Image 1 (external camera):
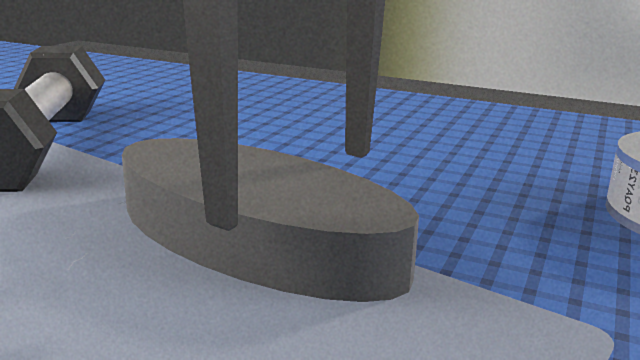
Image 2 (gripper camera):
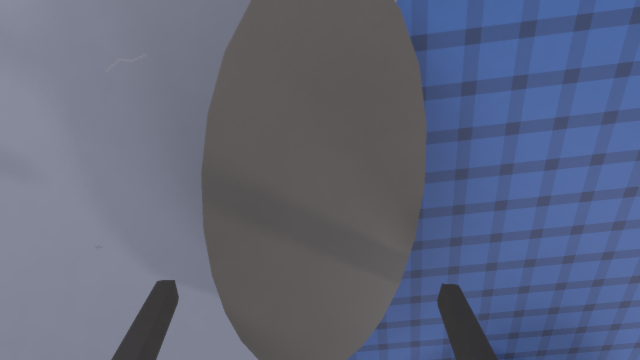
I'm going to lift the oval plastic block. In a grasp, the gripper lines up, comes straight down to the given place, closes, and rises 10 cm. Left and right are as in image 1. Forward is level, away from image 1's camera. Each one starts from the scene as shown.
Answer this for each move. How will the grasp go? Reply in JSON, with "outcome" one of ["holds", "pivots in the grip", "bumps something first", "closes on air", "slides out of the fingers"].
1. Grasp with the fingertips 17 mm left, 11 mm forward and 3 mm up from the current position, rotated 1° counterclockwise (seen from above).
{"outcome": "closes on air"}
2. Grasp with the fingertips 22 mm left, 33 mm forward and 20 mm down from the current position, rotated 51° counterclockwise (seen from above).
{"outcome": "bumps something first"}
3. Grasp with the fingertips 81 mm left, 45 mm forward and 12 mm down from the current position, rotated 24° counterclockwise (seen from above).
{"outcome": "slides out of the fingers"}
